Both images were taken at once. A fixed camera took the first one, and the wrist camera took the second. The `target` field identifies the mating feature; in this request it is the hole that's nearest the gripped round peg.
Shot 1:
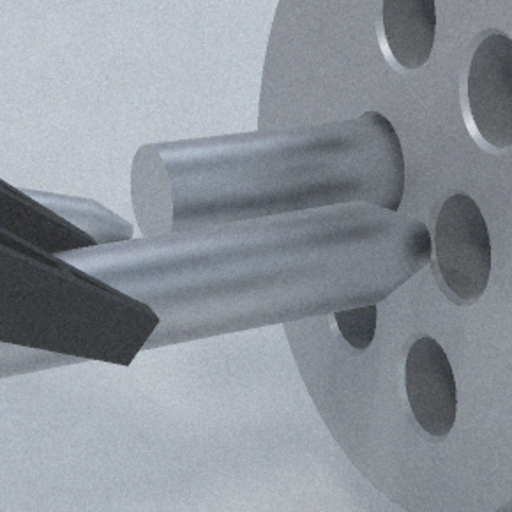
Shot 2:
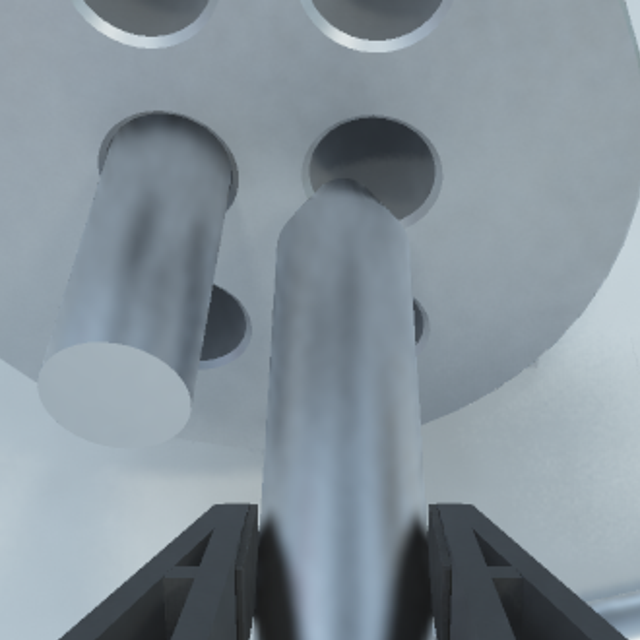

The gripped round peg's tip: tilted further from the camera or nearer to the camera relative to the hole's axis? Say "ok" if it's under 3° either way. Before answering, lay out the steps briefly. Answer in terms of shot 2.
Tip at (343, 203)
50 mm back along its center line: (343, 420)
If it were straight, that would be at (330, 417)
The difference has a component of 2.8 px further from the camera
At about 4.81 px/mm, that's 2.8 / 4.81 = 0.6 mm
Its back end leans asin(0.6 / 50) = 1° that way, so its tip points nearer to the camera
=> ok
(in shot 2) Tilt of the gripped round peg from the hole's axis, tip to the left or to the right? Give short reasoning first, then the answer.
Tip at (343, 203)
50 mm back along its center line: (343, 420)
If it were straight, that would be at (330, 417)
The difference has a component of 12.7 px to the right
At about 7.07 px/mm, that's 12.7 / 7.07 = 1.8 mm
Its back end leans asin(1.8 / 50) = 2° that way, so its tip points to the left
=> left
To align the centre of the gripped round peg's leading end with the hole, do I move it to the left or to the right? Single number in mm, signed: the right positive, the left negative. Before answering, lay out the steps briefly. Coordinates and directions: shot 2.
Tip at (343, 203), hole at (372, 178)
Gap along the axis ≈ 6.8 mm
Pushed straight in, it lands at (344, 180)
Its miss has a component of 27.3 px to the left
Scale that way ≈ 5.71 px/mm
Offset = 27.3 / 5.71 = 4.8 mm
=> 4.8
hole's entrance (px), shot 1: (457, 248)
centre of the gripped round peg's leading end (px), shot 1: (418, 242)
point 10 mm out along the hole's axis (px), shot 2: (370, 212)
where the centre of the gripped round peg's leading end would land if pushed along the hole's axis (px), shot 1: (445, 238)
